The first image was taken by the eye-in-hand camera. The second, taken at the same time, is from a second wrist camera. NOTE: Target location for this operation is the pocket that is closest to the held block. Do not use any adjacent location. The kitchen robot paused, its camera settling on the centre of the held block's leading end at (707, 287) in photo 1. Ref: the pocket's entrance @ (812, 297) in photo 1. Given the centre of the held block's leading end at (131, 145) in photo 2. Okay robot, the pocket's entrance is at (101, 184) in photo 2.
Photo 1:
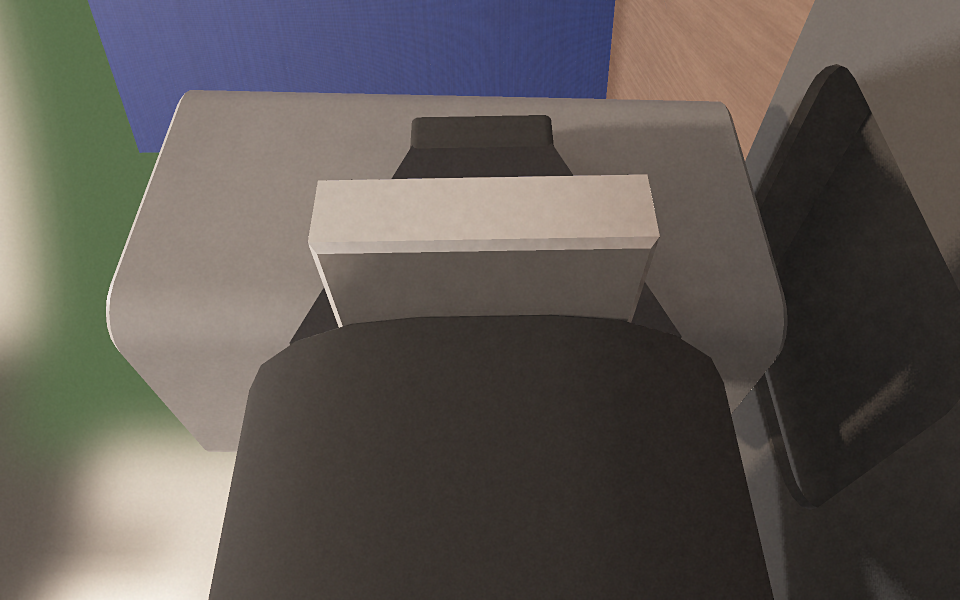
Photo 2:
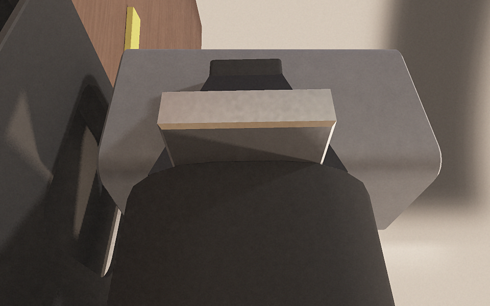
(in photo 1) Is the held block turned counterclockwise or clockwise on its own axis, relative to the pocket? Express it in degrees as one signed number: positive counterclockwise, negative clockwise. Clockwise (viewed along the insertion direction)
0
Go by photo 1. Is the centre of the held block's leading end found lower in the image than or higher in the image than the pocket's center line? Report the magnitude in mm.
2.1 mm higher
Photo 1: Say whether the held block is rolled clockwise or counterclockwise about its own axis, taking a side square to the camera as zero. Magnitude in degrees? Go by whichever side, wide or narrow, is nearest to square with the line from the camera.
35 degrees counterclockwise
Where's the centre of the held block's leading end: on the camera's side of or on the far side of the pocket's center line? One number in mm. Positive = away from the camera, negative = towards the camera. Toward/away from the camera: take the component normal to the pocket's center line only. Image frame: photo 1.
13.7
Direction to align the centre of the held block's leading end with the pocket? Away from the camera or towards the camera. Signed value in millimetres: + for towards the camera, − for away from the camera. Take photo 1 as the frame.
13.7
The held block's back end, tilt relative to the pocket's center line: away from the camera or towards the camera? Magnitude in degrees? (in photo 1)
1 degree towards
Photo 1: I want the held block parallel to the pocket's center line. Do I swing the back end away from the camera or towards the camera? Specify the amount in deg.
1 degree away
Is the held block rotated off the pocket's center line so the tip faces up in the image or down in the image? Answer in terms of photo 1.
Down
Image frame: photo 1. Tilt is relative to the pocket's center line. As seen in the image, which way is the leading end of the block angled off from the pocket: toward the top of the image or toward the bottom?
bottom
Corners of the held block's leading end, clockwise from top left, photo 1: (724, 91), (795, 335), (691, 462), (656, 260)
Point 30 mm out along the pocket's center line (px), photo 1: (620, 301)
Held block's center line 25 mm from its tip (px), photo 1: (566, 285)
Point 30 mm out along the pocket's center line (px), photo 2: (186, 183)
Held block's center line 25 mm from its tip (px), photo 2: (205, 145)
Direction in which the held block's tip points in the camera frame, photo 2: [-1.00, 0.01, -0.03]
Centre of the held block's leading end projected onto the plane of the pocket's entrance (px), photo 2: (96, 146)
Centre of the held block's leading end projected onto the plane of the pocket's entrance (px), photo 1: (774, 286)
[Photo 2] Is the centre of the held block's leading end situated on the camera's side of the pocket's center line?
Yes
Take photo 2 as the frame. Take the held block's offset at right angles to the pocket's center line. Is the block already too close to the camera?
Yes
